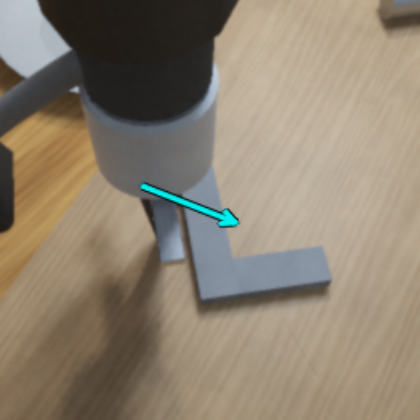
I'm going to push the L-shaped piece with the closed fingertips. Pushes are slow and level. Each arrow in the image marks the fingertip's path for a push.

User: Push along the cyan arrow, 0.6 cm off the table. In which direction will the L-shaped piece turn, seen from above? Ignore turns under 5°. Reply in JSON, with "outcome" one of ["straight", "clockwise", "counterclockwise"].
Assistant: {"outcome": "clockwise"}

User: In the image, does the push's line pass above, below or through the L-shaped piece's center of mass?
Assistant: Above it

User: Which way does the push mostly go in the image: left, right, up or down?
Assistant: right

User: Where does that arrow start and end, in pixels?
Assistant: From (143, 186) to (235, 222)
